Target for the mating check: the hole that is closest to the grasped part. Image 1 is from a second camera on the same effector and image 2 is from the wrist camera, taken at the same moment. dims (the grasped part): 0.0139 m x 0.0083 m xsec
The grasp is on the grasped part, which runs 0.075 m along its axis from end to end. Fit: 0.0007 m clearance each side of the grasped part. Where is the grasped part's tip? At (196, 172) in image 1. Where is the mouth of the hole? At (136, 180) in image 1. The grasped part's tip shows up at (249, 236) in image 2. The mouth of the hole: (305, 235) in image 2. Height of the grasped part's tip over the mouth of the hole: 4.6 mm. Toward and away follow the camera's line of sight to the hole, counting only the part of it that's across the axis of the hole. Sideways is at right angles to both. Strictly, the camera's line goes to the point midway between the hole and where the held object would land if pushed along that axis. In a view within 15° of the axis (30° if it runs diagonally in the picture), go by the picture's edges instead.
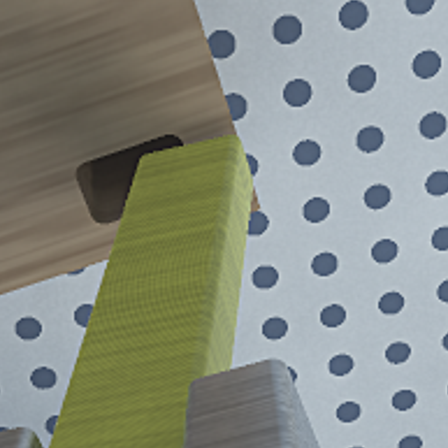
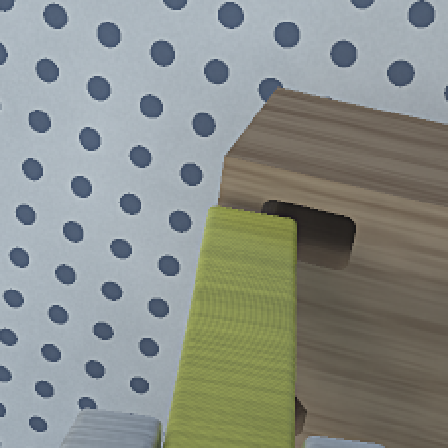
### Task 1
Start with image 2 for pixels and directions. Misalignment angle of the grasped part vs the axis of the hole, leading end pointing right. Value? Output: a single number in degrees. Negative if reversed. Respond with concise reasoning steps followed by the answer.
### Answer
Leading end at (249, 236)
50 mm back along its center line: (229, 431)
If it were straight, that would be at (143, 415)
The difference has a component of 83.5 px right
At about 8.89 px/mm, that's 83.5 / 8.89 = 9.4 mm
Its back end leans asin(9.4 / 50) = 11° that way, so its leading end points left
=> -11
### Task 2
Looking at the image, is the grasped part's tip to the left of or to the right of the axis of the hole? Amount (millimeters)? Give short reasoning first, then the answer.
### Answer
Leading end at (249, 236), hole at (305, 235)
Gap along the axis ≈ 4.6 mm
Pushed straight in, it lands at (256, 224)
Its miss has a component of 48.7 px left
Scale that way ≈ 6.29 px/mm
Offset = 48.7 / 6.29 = 7.7 mm
=> left, 7.7 mm
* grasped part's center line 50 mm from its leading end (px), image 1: (146, 403)
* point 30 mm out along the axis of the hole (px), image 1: (149, 282)
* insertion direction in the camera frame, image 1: [-0.08, -0.47, 0.88]
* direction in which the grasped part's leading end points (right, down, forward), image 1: [0.11, -0.52, 0.85]
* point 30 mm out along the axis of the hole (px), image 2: (262, 326)
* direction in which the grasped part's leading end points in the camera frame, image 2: [0.03, -0.52, 0.85]
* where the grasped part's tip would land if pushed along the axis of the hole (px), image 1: (193, 159)
